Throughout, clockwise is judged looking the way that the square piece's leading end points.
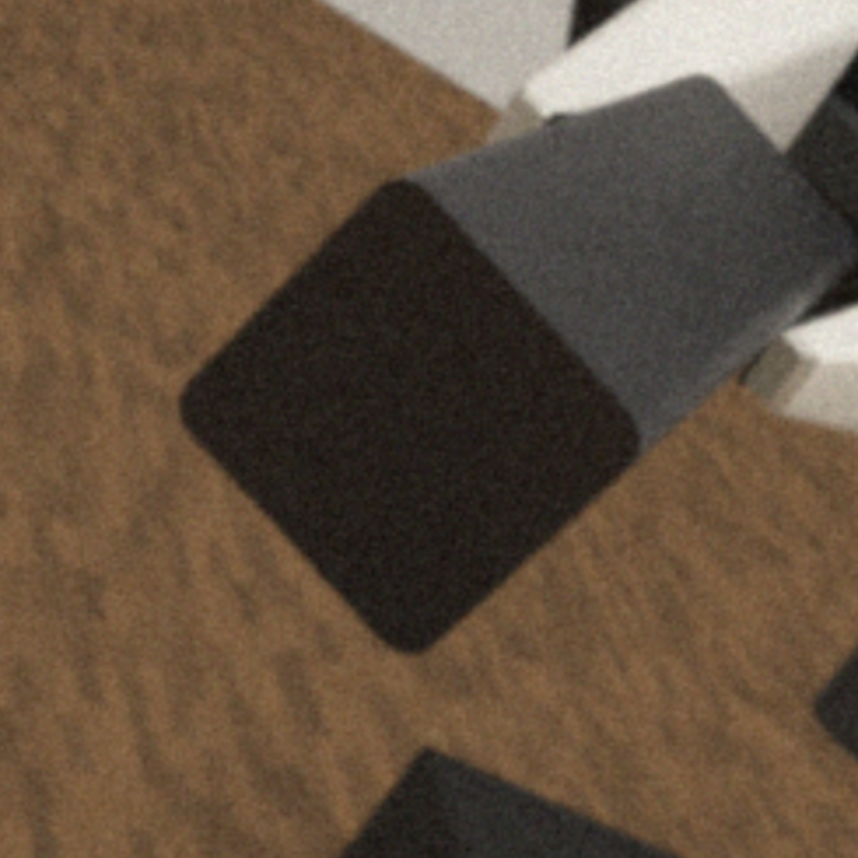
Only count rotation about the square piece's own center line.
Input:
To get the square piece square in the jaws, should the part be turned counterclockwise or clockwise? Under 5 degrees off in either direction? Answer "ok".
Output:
Clockwise
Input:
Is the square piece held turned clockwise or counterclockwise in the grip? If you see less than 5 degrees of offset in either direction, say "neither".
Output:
Counterclockwise
